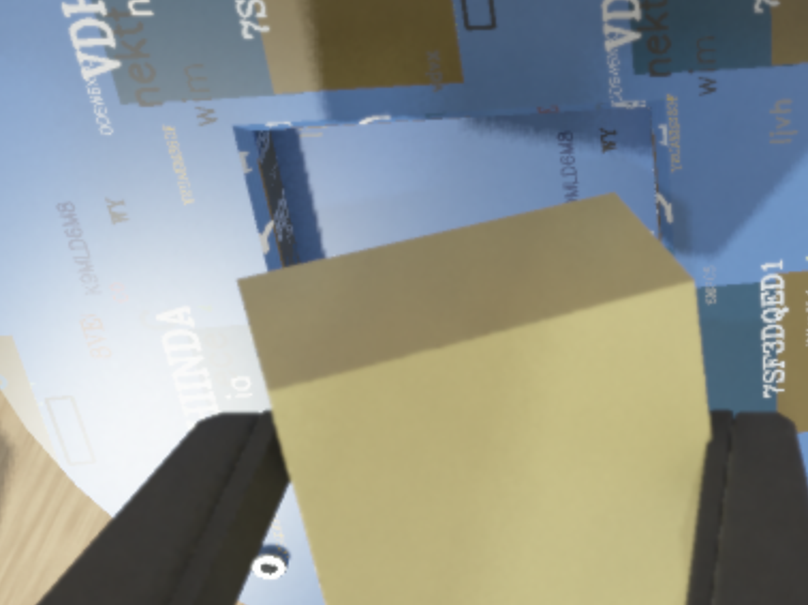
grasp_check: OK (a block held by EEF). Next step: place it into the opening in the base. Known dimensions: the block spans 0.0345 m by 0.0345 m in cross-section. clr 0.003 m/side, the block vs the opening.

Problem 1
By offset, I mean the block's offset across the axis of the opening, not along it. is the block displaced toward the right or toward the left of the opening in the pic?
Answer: toward the left
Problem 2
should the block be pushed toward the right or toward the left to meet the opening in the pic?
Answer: toward the right
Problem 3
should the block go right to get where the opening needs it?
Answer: yes
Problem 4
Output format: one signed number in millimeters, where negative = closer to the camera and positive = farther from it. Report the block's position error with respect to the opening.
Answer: -2.8
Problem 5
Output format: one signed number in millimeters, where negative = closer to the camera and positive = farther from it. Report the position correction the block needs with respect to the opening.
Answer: 2.8
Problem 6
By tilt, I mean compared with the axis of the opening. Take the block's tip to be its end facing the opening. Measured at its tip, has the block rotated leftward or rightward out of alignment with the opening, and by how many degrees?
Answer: Leftward, 15°
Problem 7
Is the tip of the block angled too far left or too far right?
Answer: Too far left
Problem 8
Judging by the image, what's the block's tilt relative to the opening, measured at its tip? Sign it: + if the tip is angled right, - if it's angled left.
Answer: -15°
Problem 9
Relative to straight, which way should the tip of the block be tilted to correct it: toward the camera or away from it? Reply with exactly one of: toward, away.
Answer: toward
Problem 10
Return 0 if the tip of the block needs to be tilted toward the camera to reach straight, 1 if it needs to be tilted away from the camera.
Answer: 0
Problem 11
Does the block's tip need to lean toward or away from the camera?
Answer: It needs to lean toward the camera.
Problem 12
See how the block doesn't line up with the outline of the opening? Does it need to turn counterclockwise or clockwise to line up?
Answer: clockwise
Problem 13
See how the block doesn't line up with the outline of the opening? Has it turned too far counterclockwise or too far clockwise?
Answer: counterclockwise
